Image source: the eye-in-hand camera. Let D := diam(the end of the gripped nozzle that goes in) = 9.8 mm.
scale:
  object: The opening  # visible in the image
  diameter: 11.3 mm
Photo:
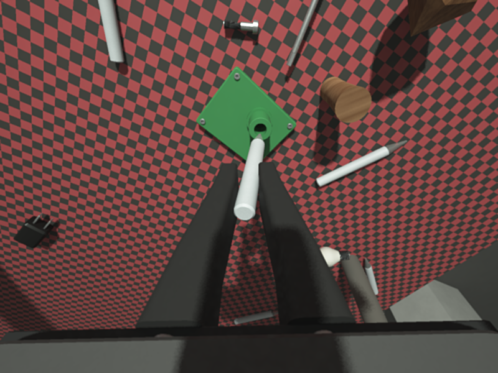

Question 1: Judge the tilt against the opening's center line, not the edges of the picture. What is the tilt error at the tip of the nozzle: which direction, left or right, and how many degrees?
Right, 6°
